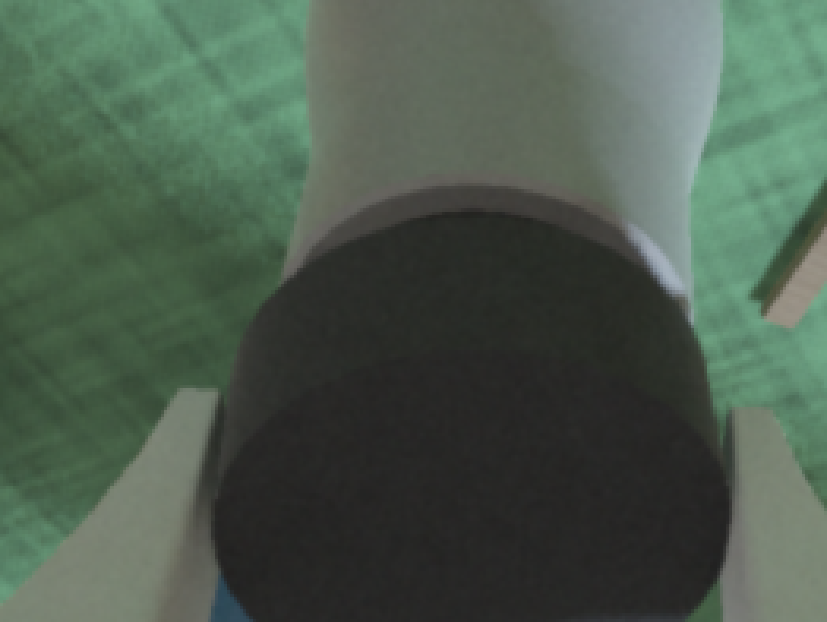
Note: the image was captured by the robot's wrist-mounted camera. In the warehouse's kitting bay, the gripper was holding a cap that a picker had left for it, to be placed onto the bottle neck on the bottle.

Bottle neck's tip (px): (482, 348)
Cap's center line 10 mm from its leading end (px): (471, 487)
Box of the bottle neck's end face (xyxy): [282, 185, 686, 485]
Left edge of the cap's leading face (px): (230, 394)
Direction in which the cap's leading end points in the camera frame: [-0.02, -0.67, 0.74]
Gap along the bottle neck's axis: 5.7 mm
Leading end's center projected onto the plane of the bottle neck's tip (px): (473, 359)

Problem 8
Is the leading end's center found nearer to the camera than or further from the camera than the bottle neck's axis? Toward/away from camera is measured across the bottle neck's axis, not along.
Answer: Further

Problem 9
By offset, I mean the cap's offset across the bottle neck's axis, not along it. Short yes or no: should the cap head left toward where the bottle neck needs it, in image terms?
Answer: No

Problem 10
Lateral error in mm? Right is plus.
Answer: -0.7 mm

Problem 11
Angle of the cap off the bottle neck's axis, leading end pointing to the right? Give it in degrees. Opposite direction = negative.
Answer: -5

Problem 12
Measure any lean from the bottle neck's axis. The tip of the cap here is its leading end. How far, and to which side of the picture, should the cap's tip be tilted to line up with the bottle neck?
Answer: 5° to the right
